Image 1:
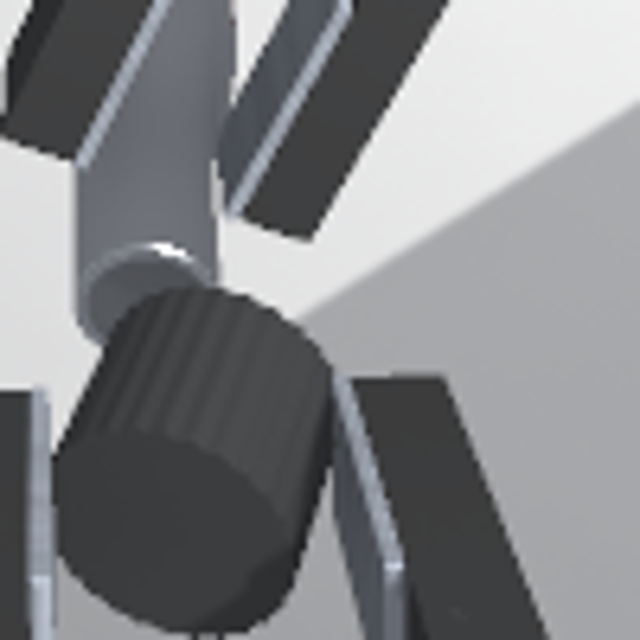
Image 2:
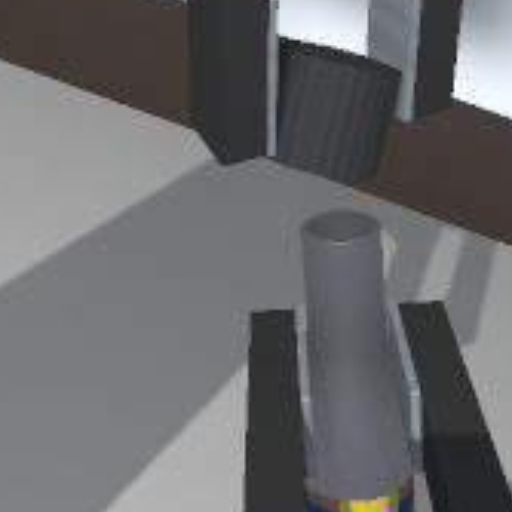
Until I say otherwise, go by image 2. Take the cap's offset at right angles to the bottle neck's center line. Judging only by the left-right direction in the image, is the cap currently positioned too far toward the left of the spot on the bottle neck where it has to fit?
Yes

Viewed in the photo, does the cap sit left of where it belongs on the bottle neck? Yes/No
Yes

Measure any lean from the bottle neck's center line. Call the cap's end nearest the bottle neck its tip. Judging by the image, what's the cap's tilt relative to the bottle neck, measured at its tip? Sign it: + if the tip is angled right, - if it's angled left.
-17°

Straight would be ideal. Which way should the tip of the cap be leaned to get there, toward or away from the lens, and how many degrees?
Away from the lens, 6°

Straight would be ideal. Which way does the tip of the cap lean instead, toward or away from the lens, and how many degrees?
Toward the lens, 6°

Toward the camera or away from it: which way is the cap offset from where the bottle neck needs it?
Toward

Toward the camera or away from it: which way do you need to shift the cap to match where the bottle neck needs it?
Away
